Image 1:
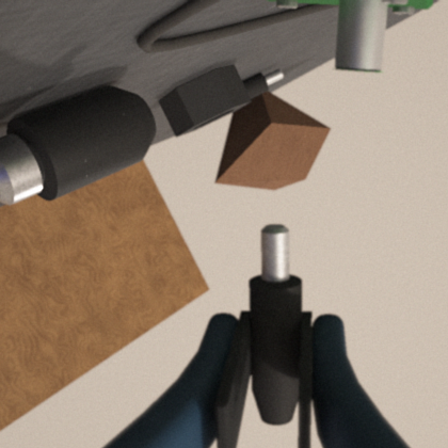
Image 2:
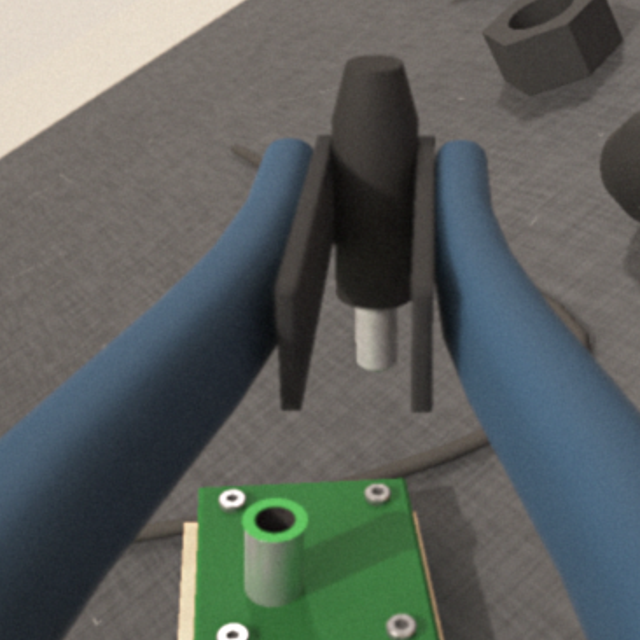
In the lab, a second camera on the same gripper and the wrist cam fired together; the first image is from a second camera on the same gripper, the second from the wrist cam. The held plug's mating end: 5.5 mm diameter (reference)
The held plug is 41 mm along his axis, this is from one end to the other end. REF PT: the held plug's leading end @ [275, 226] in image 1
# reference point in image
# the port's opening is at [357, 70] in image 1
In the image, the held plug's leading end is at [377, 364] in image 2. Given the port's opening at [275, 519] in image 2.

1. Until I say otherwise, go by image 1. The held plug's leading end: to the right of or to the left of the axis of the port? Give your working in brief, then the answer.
Tip at [275, 226], port at [357, 70]
Gap along the axis ≈ 28.9 mm
Pushed straight in, it lands at [282, 66]
Its miss has a component of 75.7 px to the left
Scale that way ≈ 5.6 px/mm
Offset = 75.7 / 5.6 = 13.5 mm
Answer: Left

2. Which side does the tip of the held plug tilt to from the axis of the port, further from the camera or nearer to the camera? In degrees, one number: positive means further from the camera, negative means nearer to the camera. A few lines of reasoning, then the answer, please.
Tip at [275, 226]
30 mm back along its center line: [276, 368]
If it were straight, that would be at [268, 368]
The difference has a component of 0.7 px further from the camera
At about 2.04 px/mm, that's 0.7 / 2.04 = 0.3 mm
Its back end leans asin(0.3 / 30) = 1° that way, so its tip points nearer to the camera
Answer: -1

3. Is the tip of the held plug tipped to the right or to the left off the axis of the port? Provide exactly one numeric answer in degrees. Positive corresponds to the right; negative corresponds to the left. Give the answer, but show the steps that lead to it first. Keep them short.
Tip at [275, 226]
30 mm back along its center line: [276, 368]
If it were straight, that would be at [268, 368]
The difference has a component of 7.9 px to the right
At about 4.85 px/mm, that's 7.9 / 4.85 = 1.6 mm
Its back end leans asin(1.6 / 30) = 3° that way, so its tip points to the left
Answer: -3

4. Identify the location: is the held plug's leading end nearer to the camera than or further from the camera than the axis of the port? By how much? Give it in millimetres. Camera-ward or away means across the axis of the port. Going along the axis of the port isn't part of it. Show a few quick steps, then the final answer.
Image 1: tip at [275, 226], port at [357, 70]
Image 2: tip at [377, 364], port at [275, 519]
Let g be the gap along the axis, d the offset away from image 1's camera, and s the offset to the right in image 1
s ≈ -13.5 mm
In image 1 it looks 28.9 mm out along the axis: 1.0 g - 0.02 d = 28.9
In image 2 it looks 19.3 mm out along the axis: 0.77 g + 0.63 d + 0.07 s = 19.3
Solving: g = 28.8 mm, d = -3.1 mm
Answer: Nearer, 3.1 mm
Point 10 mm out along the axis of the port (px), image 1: [353, 127]
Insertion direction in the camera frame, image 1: [0.06, -0.93, -0.35]
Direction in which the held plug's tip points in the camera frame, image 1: [0.00, -0.93, -0.36]
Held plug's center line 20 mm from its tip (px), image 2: [376, 226]
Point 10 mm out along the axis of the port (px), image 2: [276, 462]
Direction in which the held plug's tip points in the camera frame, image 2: [0.00, 0.93, 0.36]
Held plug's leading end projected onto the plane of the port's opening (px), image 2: [368, 539]
